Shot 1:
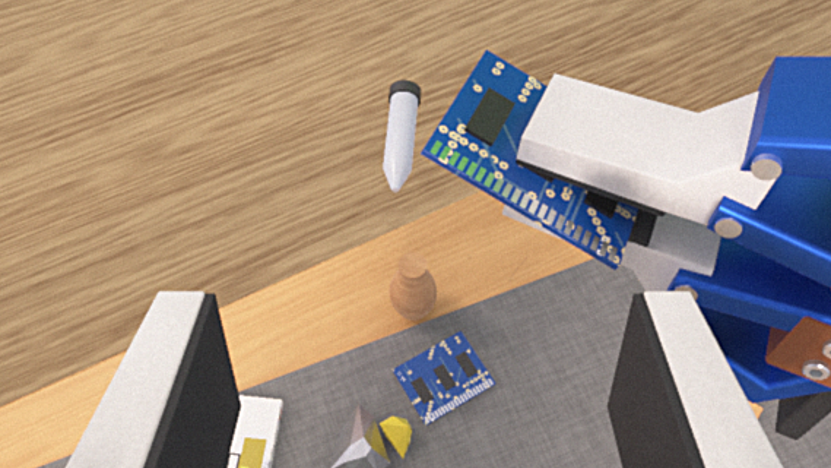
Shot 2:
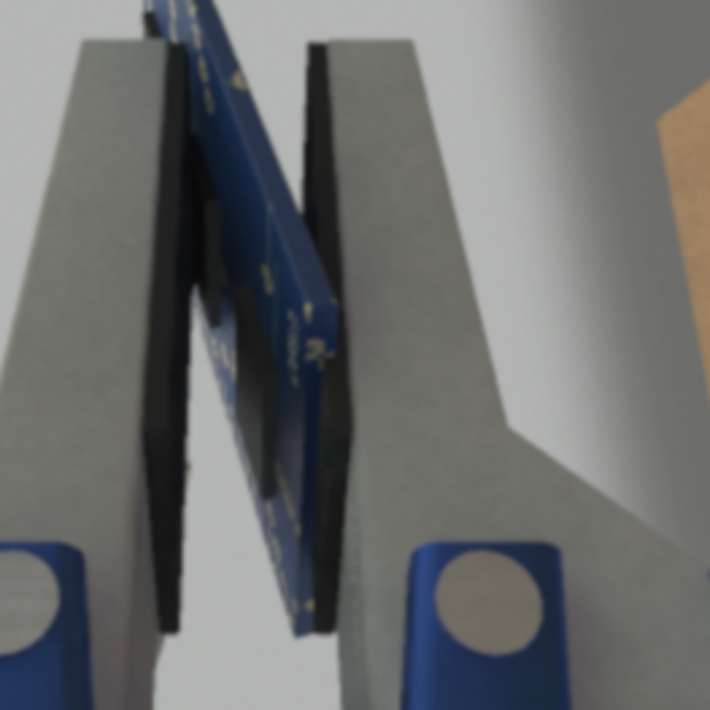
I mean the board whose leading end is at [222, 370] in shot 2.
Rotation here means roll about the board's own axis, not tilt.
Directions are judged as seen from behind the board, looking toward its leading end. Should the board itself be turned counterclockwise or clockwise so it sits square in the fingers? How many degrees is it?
Clockwise, 15°
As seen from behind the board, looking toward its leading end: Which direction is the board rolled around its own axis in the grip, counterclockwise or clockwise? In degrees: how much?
Counterclockwise, 15°
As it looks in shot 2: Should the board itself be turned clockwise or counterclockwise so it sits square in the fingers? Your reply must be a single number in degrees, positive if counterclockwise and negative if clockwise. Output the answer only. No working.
-15
